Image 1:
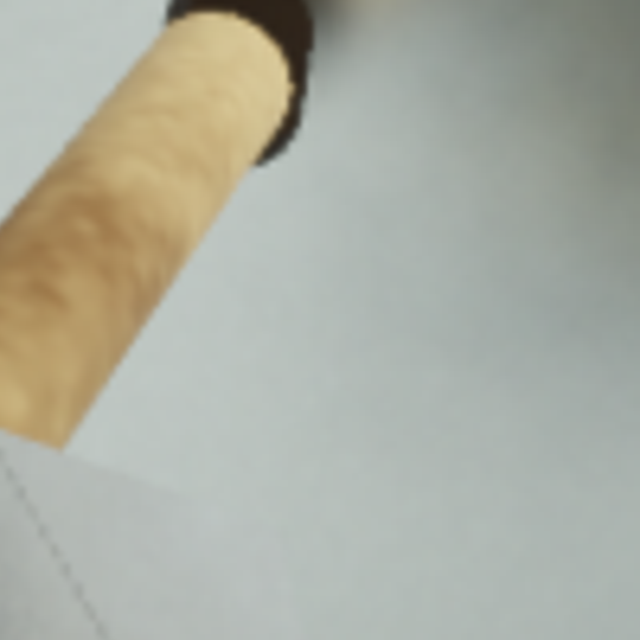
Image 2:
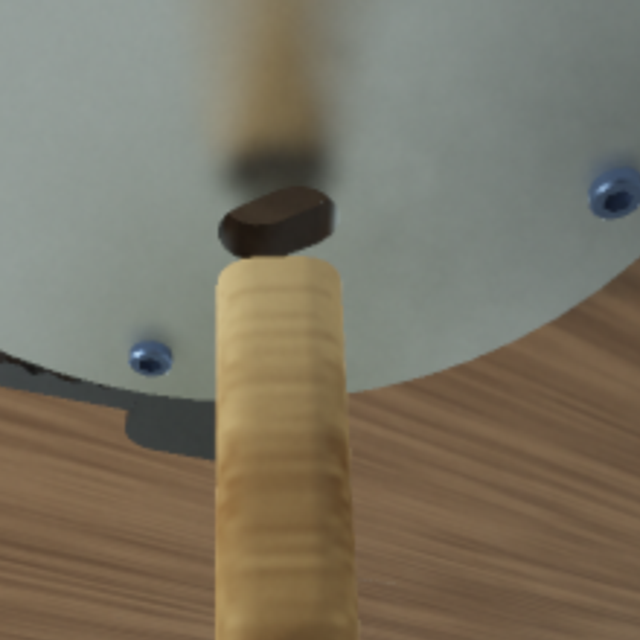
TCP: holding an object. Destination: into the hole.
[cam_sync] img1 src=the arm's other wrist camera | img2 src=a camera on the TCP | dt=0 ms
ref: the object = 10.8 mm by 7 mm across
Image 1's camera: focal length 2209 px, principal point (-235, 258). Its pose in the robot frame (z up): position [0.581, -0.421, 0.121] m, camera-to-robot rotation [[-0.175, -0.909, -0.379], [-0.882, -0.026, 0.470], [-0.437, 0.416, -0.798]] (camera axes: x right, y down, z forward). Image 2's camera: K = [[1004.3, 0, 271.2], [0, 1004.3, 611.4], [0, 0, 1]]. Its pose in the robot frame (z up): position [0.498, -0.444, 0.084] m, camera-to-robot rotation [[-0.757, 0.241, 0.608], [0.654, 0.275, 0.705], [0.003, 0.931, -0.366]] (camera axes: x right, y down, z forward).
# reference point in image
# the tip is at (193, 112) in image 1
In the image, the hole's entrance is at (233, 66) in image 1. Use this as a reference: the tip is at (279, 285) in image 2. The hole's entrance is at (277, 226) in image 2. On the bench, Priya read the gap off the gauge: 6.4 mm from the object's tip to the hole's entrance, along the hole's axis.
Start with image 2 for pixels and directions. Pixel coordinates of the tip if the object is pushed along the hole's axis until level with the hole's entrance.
(278, 227)
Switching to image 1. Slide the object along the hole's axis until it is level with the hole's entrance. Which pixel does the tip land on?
(229, 65)
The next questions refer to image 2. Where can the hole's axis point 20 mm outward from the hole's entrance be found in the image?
(279, 418)
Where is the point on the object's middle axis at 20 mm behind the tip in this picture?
(283, 487)
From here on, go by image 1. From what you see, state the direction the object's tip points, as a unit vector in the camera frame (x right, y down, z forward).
[0.44, -0.43, 0.79]
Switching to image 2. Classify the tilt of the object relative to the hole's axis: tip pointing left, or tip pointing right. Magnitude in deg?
1° left
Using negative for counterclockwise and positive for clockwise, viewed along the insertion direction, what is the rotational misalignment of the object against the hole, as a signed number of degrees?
+28°
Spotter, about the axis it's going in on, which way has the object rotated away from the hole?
Clockwise
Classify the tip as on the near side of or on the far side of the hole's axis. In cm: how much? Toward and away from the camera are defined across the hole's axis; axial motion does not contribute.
0.0 cm
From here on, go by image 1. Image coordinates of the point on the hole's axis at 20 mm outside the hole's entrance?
(108, 228)
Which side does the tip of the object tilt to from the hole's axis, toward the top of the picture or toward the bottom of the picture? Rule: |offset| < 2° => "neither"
neither
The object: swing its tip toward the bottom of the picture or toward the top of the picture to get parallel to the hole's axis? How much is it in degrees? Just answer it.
1° down
